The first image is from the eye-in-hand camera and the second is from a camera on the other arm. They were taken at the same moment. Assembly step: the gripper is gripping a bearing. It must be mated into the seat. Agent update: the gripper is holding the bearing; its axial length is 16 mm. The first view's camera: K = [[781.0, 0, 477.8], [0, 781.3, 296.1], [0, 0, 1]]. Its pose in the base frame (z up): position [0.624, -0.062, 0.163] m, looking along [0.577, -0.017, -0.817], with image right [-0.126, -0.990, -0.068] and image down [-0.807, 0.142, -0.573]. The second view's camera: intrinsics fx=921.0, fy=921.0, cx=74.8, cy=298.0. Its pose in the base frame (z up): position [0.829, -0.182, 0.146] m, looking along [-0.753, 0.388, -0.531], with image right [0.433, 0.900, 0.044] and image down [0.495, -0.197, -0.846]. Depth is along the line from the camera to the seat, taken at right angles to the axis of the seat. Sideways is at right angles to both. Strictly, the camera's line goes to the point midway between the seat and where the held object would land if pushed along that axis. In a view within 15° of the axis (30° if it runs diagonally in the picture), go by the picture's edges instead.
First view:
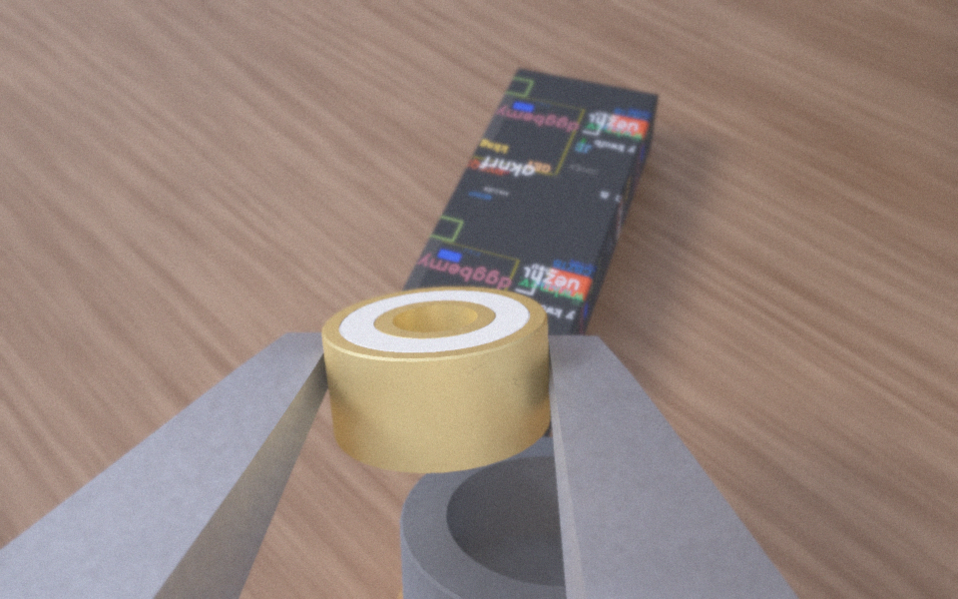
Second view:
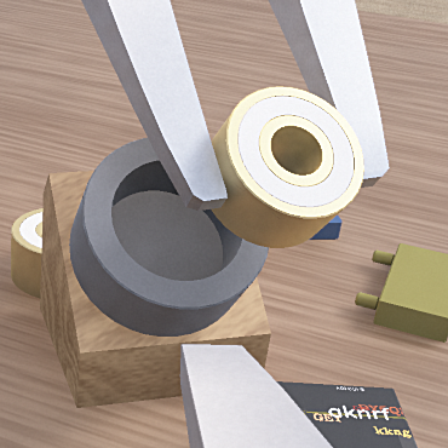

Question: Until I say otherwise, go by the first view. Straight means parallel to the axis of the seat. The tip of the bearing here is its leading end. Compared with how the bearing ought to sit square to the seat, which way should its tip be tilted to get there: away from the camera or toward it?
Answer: Away from the camera
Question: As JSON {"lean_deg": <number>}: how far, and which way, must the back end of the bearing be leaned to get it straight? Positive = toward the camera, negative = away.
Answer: {"lean_deg": 3}
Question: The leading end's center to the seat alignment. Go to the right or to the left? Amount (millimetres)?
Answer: 16.7 mm right
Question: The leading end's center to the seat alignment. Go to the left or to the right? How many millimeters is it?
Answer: 16.7 mm right
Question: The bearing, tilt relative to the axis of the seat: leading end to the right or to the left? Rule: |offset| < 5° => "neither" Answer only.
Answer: neither
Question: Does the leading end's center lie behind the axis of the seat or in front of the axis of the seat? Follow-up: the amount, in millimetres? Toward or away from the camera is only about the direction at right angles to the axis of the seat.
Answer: 1.7 mm behind
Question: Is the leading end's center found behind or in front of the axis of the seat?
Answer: Behind
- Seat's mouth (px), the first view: (553, 512)
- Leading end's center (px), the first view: (442, 418)
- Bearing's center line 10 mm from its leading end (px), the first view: (437, 355)
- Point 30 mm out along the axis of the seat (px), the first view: (559, 329)
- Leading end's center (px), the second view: (265, 184)
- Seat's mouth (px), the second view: (178, 218)
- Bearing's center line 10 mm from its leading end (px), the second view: (285, 163)
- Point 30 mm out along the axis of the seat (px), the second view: (216, 152)
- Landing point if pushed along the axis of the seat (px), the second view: (243, 214)
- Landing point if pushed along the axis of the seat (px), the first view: (444, 504)
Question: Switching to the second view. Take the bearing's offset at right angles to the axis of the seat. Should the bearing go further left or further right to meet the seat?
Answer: left
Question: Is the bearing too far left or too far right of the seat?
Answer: right
